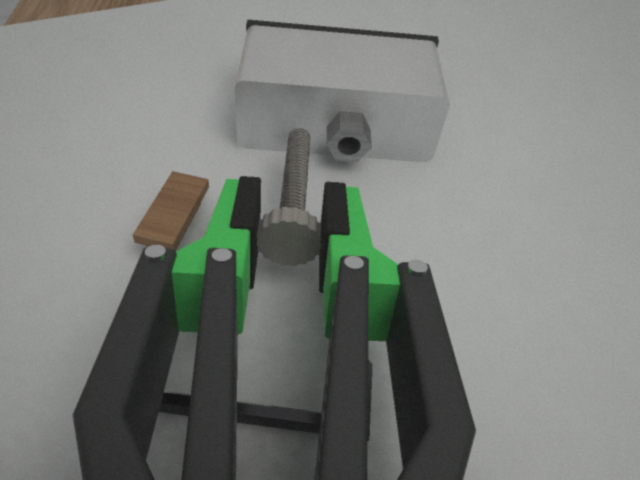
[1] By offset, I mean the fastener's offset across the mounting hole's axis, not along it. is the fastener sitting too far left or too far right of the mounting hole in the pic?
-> too far left
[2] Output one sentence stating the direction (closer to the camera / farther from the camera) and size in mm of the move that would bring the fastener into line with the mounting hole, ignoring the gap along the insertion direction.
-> Move it 7 mm farther from the camera.
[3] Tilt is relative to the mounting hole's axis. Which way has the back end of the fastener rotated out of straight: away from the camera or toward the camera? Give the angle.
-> Toward the camera, 2.5°
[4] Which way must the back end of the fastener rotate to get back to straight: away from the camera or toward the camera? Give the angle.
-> Away from the camera, 2.5°
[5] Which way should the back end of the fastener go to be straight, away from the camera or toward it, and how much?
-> Away from the camera, 2.5 degrees.
